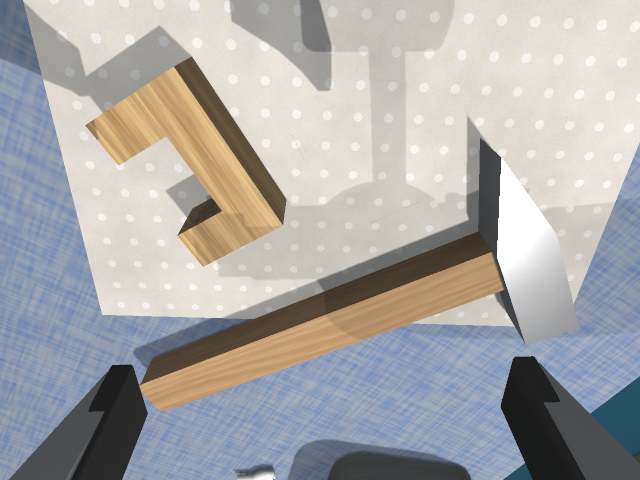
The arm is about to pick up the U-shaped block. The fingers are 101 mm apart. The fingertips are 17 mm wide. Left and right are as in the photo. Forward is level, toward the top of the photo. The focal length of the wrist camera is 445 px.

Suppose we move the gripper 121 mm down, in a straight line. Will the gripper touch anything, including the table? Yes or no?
Yes

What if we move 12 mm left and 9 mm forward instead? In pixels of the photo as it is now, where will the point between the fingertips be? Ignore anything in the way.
(277, 363)

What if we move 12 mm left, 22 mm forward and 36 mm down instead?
(285, 250)
